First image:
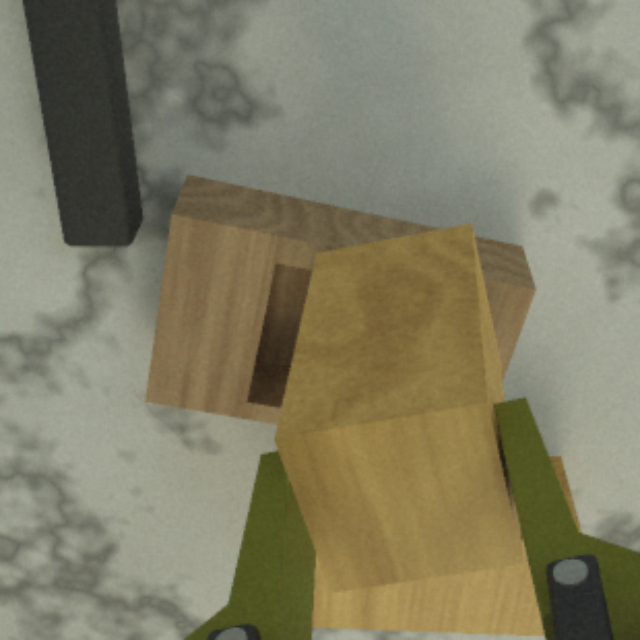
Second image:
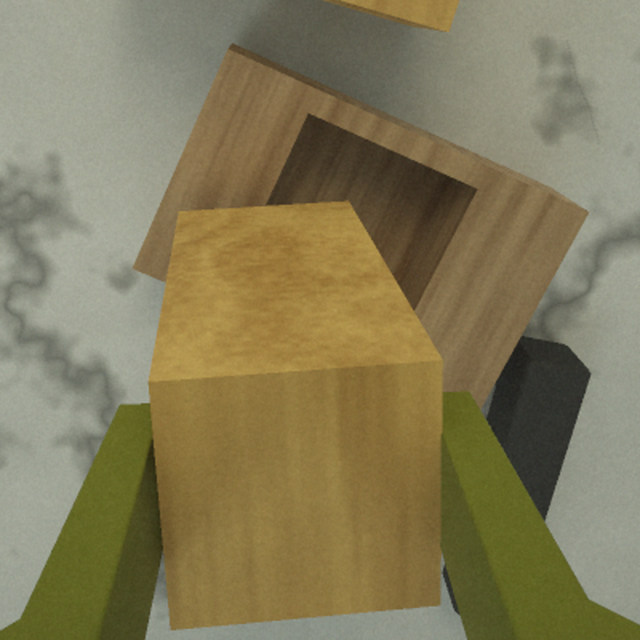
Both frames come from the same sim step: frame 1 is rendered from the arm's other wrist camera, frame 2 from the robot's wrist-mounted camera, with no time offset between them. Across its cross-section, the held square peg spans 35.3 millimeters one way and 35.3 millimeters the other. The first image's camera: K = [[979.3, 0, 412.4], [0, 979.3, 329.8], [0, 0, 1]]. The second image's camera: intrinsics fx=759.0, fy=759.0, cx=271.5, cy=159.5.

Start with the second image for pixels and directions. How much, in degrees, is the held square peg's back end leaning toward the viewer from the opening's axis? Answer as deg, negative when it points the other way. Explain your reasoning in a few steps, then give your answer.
Tip at [268, 285]
50 mm back along its center line: [288, 416]
If it were straight, that would be at [269, 408]
The difference has a component of 11.0 px away from the viewer
At about 6.17 px/mm, that's 11.0 / 6.17 = 1.8 mm
Its back end leans asin(1.8 / 50) = 2° that way, so its tip points toward the viewer
Answer: -2
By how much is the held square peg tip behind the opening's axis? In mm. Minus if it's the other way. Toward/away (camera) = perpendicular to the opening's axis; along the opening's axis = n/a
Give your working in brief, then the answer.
The second image: tip at [268, 285], opening at [353, 234]
The first image: tip at [410, 306], opening at [342, 350]
Let g be the gap along the axis, d the offset away from the second image's camera, and s the offset to the right in the second image
s ≈ -19.8 mm
In the second image it looks 3.8 mm out along the axis: 0.32 g + 0.93 d + 0.18 s = 3.8
In the first image it looks -10.6 mm out along the axis: 0.54 g - 0.77 d + 0.34 s = -10.6
Solving: g = 2.8 mm, d = 7.0 mm
Answer: 7.0
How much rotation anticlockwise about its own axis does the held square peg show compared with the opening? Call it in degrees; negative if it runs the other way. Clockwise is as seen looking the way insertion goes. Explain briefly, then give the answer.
Across its tip, its midline runs from [184, 291] to [350, 280]
Matched to the opening, that would run from [191, 255] to [342, 315]
So it's rolled about 27° anticlockwise
Answer: 27
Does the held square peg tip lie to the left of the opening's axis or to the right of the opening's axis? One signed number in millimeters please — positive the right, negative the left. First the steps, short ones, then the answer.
Tip at [268, 285], opening at [353, 234]
Gap along the axis ≈ 2.8 mm
Pushed straight in, it lands at [268, 280]
Its miss has a component of 92.4 px to the left
Scale that way ≈ 4.66 px/mm
Offset = 92.4 / 4.66 = 19.8 mm
Answer: -19.8
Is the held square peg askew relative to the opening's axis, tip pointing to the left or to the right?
Left
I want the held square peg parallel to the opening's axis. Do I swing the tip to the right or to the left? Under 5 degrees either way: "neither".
neither
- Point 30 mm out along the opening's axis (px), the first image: [340, 426]
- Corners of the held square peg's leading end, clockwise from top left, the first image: [316, 253], [471, 223], [499, 356], [355, 382]
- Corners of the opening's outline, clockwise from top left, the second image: [308, 113], [477, 189], [395, 347], [231, 278]
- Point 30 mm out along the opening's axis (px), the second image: [373, 285]
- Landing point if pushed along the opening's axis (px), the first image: [410, 300]
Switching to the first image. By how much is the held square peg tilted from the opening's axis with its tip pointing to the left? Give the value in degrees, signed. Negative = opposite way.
-3
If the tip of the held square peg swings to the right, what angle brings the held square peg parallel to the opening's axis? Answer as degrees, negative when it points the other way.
-3
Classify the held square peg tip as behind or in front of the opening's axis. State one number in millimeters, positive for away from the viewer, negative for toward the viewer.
-13.4
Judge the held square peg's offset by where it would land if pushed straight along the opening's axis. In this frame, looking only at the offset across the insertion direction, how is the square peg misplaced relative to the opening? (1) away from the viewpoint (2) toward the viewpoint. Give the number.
2
